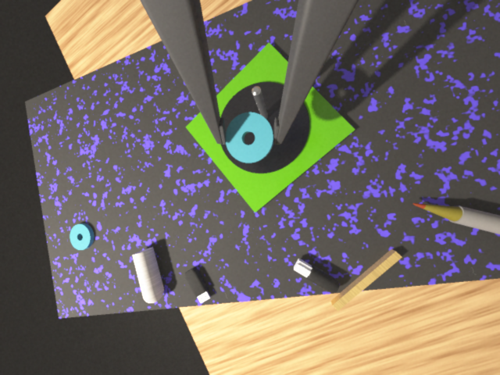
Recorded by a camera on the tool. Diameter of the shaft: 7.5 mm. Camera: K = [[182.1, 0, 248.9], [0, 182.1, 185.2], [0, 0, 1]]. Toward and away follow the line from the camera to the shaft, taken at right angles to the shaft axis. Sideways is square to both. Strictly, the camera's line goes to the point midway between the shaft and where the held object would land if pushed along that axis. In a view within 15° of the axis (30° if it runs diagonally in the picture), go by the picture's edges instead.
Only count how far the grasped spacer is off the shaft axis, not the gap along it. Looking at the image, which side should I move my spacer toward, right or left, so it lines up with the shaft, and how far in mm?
Right, 21 mm

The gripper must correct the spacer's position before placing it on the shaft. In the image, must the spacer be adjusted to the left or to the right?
To the right

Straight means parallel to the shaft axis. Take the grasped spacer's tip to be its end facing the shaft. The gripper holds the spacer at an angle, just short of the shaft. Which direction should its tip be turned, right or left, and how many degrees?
Left, 6 degrees

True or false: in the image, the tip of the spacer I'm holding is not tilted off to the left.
True

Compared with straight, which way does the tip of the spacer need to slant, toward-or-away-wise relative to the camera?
Toward the camera

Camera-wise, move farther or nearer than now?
Farther

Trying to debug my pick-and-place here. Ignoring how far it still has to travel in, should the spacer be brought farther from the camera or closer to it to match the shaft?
Farther

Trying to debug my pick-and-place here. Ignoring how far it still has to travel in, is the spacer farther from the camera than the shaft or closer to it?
Closer
